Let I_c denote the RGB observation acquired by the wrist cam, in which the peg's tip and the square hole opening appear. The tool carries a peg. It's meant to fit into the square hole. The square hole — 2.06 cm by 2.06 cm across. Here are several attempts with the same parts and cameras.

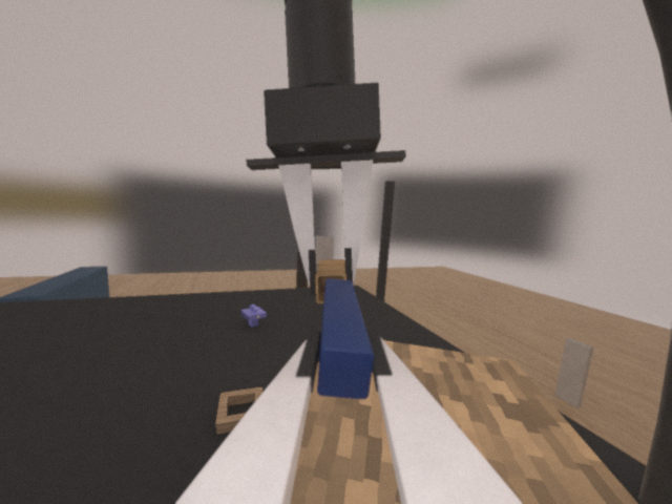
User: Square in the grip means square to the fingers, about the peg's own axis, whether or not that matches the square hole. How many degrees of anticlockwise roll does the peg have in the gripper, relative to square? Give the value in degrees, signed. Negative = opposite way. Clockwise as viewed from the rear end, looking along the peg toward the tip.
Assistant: -9

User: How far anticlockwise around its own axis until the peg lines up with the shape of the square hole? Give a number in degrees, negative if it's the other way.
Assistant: 9
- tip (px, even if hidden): [337, 292]
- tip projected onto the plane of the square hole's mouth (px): [337, 288]

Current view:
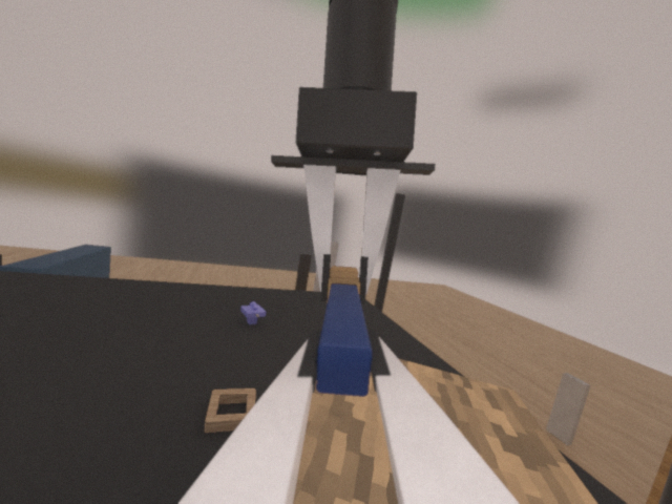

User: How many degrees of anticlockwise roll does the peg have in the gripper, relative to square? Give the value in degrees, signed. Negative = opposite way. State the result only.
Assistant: -6

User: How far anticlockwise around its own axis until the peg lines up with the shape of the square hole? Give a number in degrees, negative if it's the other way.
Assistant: 0
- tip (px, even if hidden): [343, 297]
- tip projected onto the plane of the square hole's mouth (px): [343, 296]

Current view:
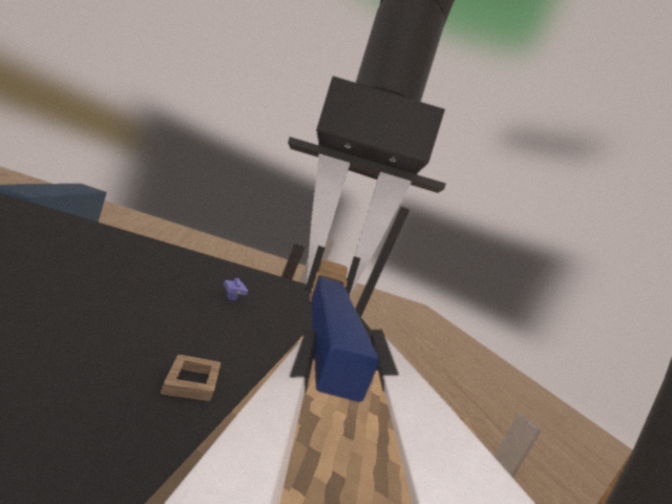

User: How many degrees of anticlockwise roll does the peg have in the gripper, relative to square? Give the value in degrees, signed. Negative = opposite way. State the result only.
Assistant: -23

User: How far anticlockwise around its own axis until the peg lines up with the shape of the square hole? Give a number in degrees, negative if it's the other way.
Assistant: 3
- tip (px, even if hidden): [327, 291]
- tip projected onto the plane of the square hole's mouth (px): [327, 290]

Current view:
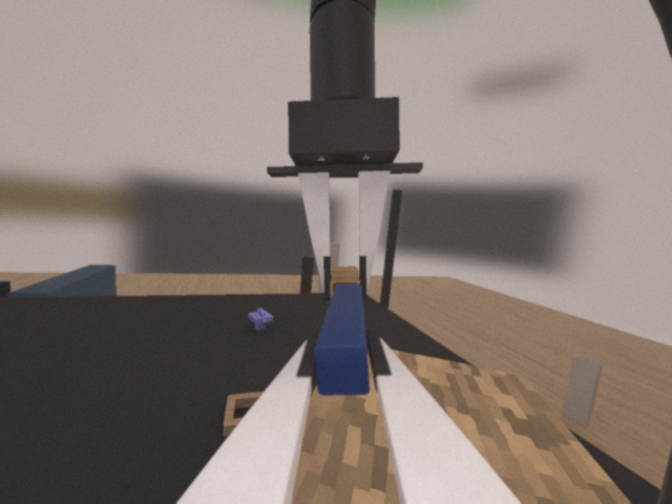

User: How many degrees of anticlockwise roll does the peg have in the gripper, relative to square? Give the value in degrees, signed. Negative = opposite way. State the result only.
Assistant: 2

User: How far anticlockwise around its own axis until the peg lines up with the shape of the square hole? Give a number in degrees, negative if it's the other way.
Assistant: -4
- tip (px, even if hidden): [348, 296]
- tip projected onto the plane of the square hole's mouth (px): [348, 292]

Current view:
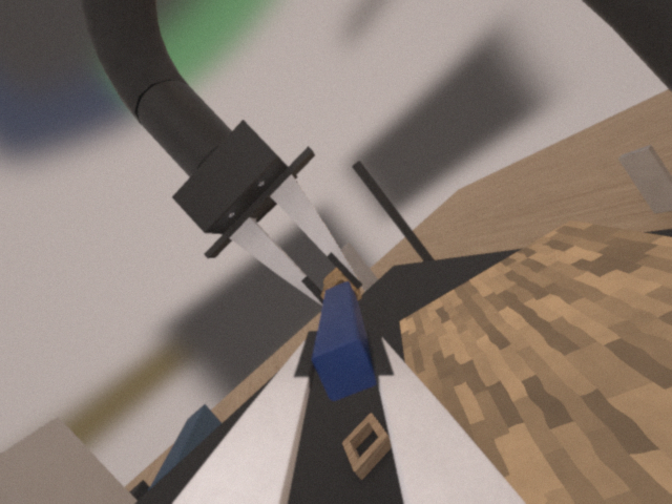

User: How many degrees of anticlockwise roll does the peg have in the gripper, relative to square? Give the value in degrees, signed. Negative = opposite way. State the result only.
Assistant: 21

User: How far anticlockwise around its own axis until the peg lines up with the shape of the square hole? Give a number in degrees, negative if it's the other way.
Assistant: 21
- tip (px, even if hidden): [341, 297]
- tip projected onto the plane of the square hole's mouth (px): [341, 293]

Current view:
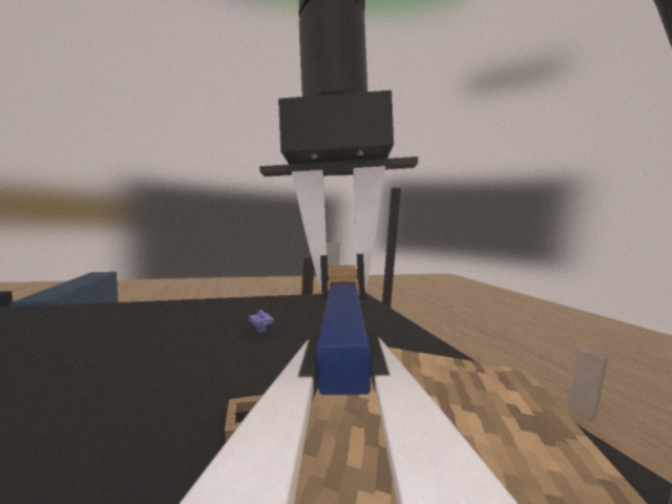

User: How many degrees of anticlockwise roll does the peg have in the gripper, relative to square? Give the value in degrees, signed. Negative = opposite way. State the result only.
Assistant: 0

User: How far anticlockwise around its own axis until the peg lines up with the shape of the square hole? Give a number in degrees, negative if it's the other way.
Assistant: 0
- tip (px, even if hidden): [343, 297]
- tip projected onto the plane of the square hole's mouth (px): [343, 294]

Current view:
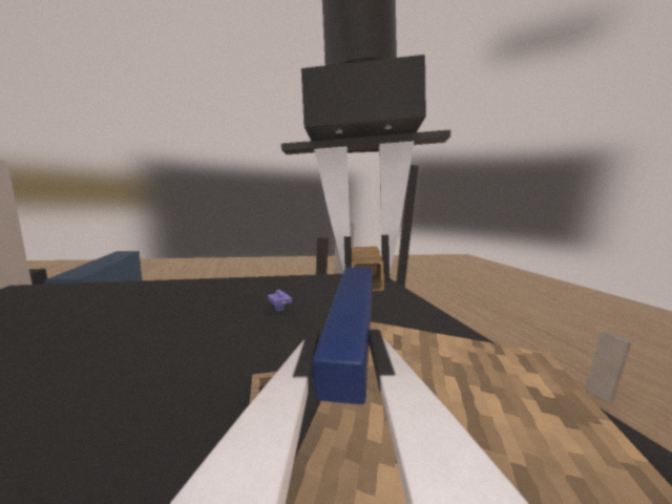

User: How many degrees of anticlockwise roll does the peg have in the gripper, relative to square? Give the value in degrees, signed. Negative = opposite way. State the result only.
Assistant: 1

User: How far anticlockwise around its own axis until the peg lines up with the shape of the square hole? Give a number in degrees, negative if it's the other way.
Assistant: 0
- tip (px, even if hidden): [358, 279]
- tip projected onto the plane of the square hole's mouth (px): [358, 276]

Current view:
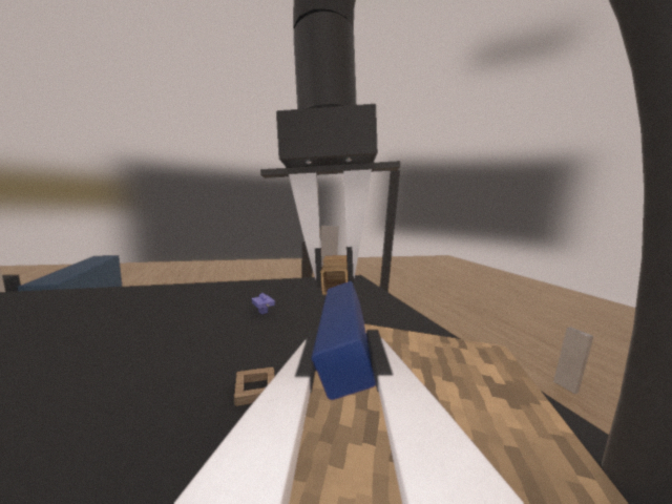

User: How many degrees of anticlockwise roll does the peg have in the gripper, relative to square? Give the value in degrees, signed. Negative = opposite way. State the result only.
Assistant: 18

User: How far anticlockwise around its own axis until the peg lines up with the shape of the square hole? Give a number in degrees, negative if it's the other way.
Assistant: -18
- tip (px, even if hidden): [343, 297]
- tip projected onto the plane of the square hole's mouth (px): [343, 281]
